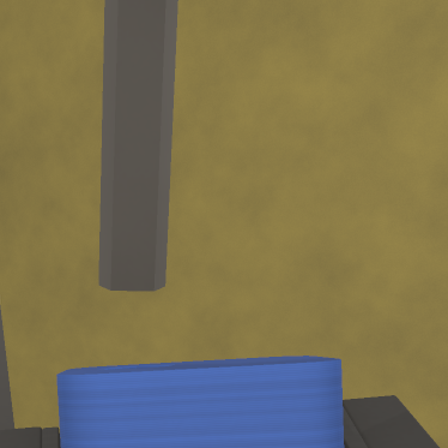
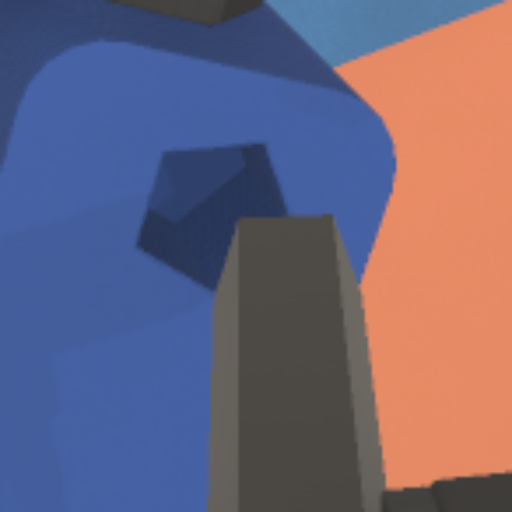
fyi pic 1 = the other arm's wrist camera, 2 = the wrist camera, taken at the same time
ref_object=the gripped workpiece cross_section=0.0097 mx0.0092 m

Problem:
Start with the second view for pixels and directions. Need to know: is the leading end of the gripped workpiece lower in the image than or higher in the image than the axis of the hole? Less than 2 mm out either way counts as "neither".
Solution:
neither

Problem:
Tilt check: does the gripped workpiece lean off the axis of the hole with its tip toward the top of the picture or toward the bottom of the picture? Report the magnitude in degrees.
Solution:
up, 2 degrees
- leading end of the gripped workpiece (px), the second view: [286, 275]
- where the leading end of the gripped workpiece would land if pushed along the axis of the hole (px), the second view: [249, 221]
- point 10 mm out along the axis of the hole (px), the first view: [132, 295]
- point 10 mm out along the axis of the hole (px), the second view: [246, 261]
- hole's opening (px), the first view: [136, 367]
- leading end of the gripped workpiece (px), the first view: [132, 287]
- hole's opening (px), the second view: [216, 215]
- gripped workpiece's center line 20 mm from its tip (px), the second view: [293, 401]

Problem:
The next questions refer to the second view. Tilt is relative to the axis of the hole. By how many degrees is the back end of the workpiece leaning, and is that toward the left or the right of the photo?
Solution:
12°, toward the left.

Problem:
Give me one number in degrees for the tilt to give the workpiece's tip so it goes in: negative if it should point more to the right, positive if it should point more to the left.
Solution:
+12°
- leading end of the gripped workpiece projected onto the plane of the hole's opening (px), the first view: [136, 366]
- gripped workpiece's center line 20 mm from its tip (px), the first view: [136, 140]
